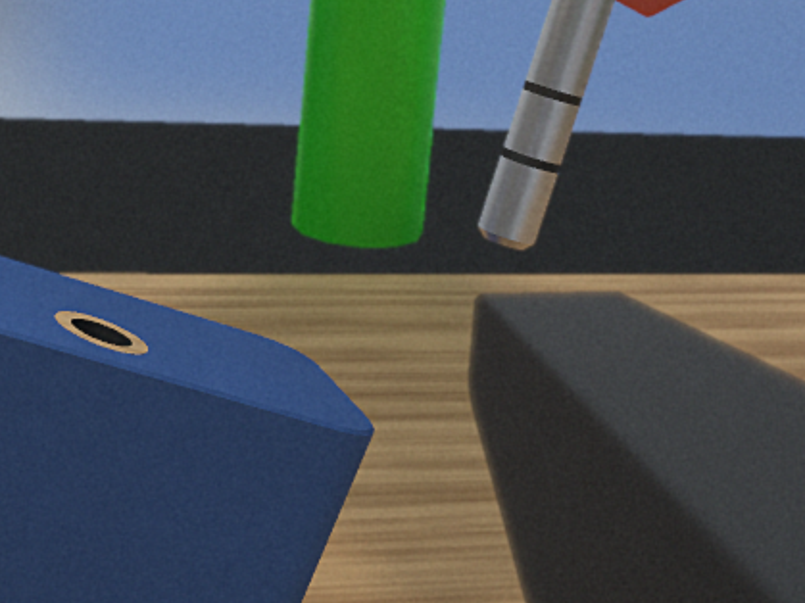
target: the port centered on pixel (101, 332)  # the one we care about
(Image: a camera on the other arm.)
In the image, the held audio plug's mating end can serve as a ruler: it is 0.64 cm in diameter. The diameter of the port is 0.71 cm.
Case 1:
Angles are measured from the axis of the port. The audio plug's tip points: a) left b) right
b

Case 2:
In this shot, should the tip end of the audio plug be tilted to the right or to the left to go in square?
It should be tilted to the left.

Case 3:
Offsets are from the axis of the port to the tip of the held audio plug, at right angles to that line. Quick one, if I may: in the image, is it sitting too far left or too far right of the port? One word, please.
right

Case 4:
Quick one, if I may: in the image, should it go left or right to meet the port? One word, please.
left

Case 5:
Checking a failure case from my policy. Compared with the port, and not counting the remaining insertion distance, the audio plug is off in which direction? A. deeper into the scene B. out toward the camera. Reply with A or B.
A
